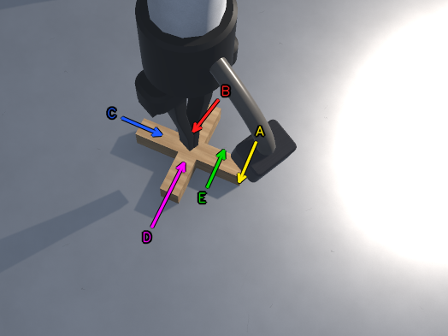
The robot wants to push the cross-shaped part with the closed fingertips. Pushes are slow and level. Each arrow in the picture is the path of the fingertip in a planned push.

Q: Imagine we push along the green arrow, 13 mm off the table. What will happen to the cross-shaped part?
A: It slides, and turns counterclockwise by about 30° (seen from above).

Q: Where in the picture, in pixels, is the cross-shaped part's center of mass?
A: (191, 151)

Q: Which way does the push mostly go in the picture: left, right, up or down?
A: up

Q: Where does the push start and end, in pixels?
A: From (207, 187) to (223, 150)
